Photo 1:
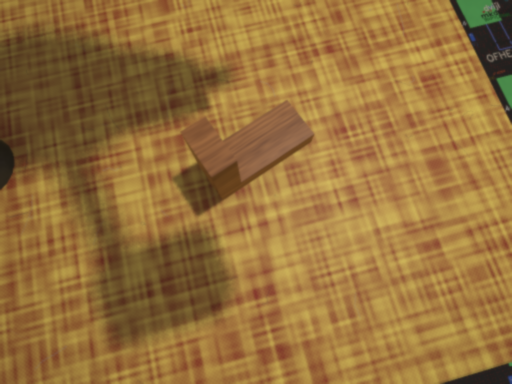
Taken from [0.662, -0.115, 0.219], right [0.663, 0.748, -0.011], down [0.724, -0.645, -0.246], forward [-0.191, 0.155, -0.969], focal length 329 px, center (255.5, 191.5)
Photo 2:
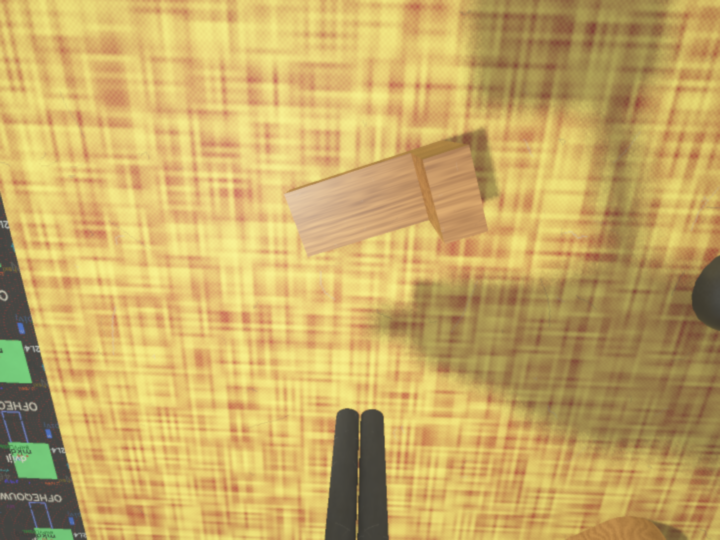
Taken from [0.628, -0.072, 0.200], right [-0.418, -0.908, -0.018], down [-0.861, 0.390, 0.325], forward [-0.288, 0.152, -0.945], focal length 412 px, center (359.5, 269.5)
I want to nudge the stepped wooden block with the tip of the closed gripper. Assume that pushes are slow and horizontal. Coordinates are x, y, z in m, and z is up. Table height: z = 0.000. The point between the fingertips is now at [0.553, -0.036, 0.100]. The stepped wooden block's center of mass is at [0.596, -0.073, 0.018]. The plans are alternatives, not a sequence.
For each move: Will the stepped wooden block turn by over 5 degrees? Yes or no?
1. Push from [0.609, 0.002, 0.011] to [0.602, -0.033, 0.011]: No
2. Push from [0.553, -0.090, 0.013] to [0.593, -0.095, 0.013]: Yes
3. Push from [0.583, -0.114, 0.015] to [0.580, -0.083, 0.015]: Yes
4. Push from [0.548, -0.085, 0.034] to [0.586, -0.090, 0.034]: Yes
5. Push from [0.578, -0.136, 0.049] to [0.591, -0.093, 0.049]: No
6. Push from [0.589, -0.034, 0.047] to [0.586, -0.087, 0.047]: Yes
